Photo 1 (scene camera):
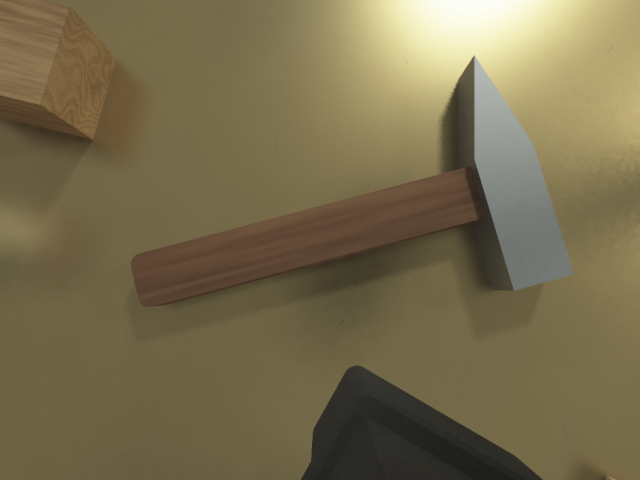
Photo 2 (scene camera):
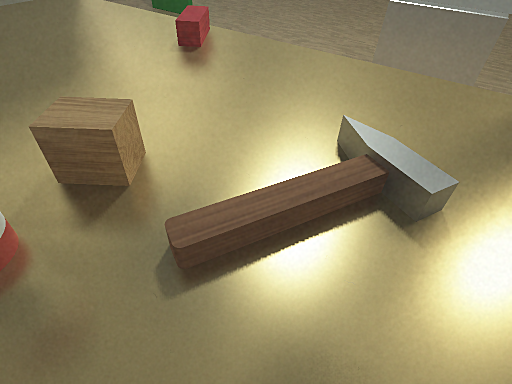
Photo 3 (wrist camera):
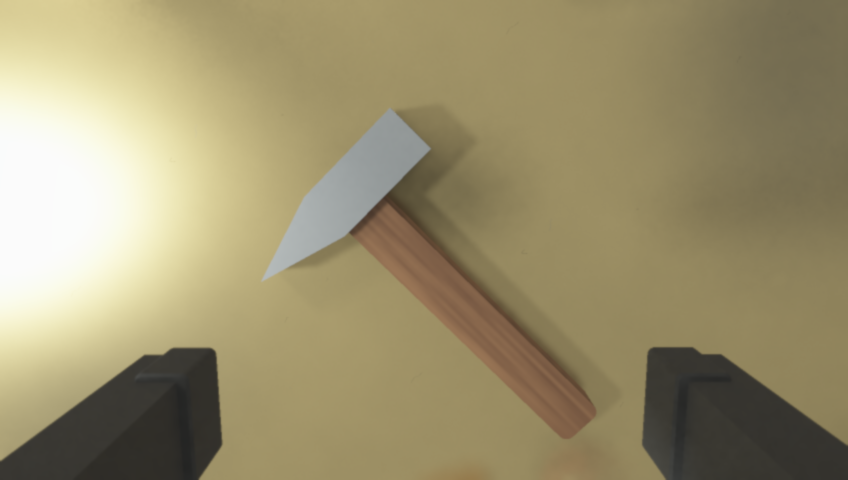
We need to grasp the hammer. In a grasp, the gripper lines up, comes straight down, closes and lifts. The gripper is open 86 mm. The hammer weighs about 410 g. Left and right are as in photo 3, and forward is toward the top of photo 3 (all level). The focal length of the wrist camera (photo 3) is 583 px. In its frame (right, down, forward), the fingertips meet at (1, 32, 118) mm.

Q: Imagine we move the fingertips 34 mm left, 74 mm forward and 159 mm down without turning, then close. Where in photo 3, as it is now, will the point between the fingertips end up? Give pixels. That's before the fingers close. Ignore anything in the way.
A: (354, 91)

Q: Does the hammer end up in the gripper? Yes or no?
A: No

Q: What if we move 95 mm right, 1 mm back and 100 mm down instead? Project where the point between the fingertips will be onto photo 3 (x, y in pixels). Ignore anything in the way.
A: (686, 287)

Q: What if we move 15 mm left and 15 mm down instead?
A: (366, 369)

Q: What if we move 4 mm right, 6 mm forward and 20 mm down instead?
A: (448, 337)

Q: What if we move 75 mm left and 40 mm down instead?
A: (156, 333)

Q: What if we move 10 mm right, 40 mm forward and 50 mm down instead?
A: (467, 185)

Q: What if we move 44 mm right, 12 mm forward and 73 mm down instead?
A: (566, 266)

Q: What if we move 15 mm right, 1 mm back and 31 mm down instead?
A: (490, 349)
